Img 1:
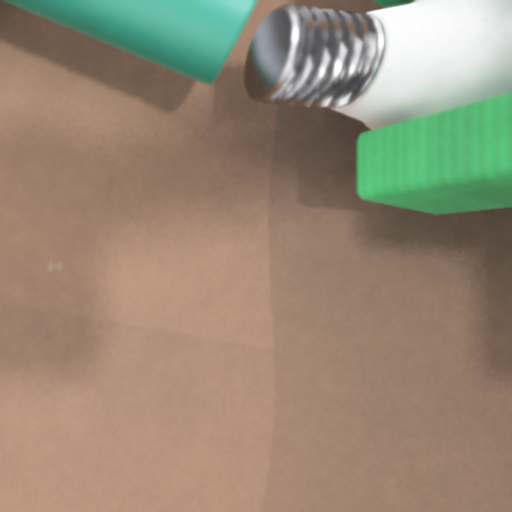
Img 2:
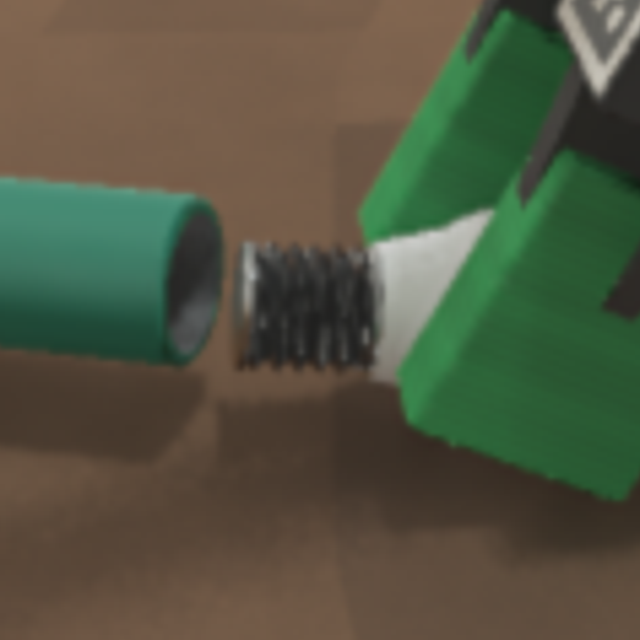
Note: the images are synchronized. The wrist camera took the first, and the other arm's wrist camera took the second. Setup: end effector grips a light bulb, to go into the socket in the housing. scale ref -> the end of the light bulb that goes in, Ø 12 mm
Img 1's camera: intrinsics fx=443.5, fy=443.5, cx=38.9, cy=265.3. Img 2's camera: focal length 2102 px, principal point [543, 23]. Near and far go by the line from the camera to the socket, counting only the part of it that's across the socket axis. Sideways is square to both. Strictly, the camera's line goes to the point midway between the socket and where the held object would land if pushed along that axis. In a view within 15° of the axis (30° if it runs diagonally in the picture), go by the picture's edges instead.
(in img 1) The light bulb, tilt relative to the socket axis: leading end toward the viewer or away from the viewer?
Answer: Toward
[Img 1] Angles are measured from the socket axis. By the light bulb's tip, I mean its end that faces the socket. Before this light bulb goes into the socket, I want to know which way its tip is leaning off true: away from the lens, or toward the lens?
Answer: Toward the lens
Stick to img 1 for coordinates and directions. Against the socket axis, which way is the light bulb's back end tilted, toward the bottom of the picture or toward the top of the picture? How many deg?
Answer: 13° up
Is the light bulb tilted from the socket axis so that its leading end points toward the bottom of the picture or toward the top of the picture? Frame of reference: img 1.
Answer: Down
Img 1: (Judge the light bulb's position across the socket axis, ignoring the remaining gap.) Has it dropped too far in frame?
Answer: Yes
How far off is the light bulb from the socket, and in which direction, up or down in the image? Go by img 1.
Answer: 1.9 mm down
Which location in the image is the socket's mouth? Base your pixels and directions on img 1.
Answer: [241, 27]
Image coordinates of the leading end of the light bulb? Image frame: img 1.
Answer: [266, 55]
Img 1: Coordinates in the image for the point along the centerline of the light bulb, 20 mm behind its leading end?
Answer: [405, 68]
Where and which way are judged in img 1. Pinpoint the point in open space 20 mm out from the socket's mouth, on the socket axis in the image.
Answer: [391, 85]
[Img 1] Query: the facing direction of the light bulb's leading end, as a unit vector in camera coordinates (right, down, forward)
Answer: [-1.00, -0.04, -0.09]
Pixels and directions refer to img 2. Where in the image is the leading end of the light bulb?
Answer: [237, 305]
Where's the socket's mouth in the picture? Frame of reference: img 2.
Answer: [194, 281]
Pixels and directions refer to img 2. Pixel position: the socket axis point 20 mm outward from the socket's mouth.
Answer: [409, 303]
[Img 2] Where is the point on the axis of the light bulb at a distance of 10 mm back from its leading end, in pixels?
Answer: [349, 309]
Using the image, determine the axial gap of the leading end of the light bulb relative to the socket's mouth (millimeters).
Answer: 4.6
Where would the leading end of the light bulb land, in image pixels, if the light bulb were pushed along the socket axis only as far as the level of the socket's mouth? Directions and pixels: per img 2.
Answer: [188, 300]
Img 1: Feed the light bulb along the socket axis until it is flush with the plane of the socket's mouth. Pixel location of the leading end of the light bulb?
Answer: [233, 42]
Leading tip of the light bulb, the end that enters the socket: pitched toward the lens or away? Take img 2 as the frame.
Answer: Toward the lens
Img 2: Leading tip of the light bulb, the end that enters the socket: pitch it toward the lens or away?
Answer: Away
